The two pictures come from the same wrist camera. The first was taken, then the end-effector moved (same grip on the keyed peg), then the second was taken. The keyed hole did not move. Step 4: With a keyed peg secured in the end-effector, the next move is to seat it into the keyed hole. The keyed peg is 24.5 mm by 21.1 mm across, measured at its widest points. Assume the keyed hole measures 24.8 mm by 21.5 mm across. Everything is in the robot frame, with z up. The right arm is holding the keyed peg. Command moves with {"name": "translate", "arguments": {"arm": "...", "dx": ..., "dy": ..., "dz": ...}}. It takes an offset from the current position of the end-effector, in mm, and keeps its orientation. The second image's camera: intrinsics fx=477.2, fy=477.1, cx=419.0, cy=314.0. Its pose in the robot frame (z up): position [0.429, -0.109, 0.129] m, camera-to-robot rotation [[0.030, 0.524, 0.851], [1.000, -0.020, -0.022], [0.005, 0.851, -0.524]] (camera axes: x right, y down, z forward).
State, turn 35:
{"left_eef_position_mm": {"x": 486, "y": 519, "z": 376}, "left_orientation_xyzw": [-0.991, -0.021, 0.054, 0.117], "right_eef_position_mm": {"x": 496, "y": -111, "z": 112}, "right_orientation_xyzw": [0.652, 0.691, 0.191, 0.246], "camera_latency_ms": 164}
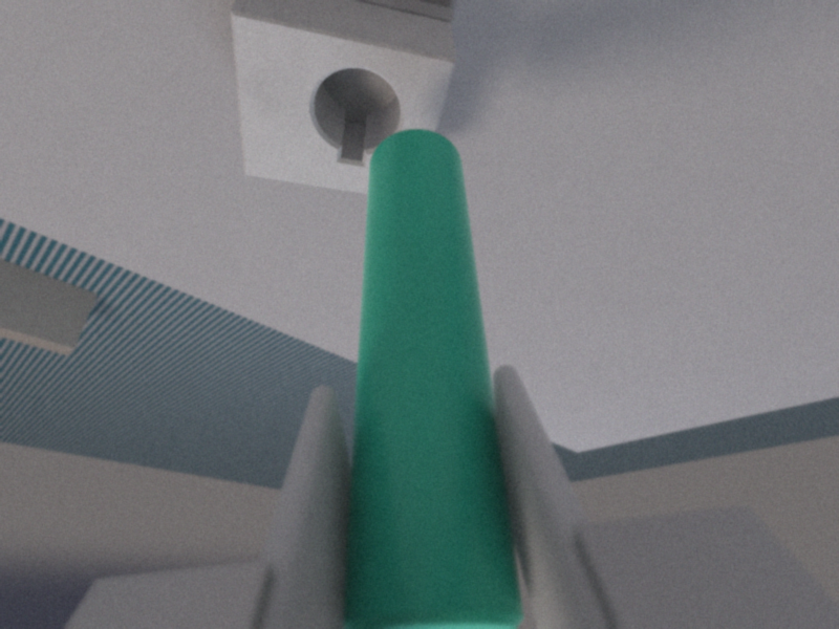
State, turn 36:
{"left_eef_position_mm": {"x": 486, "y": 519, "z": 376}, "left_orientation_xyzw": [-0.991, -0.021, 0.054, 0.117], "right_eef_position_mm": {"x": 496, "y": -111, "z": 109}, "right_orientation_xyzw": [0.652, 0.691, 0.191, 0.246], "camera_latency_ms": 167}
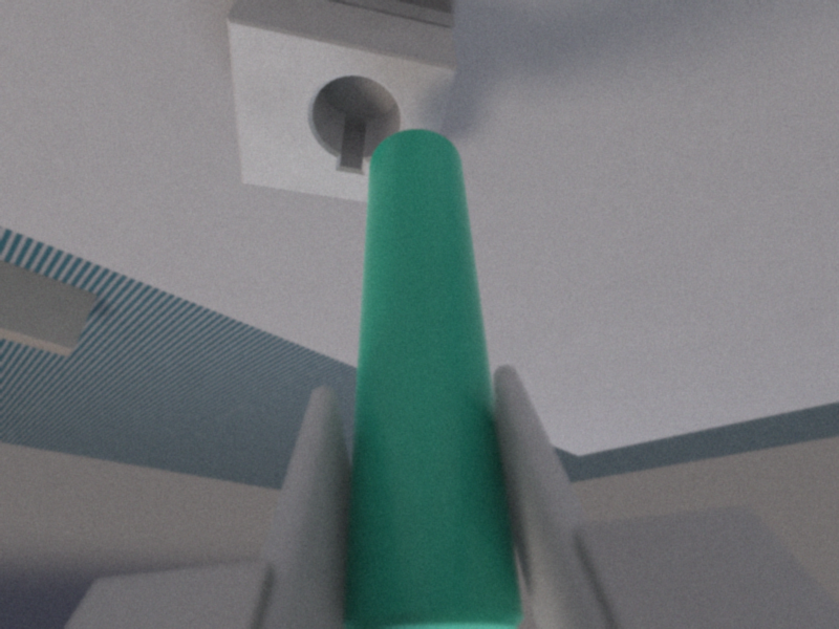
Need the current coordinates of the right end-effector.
{"x": 496, "y": -111, "z": 109}
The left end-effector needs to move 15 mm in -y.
{"name": "translate", "arguments": {"arm": "left", "dx": 0, "dy": -15, "dz": 0}}
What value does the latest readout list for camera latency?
167 ms
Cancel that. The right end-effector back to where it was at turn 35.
{"name": "translate", "arguments": {"arm": "right", "dx": 0, "dy": 0, "dz": 3}}
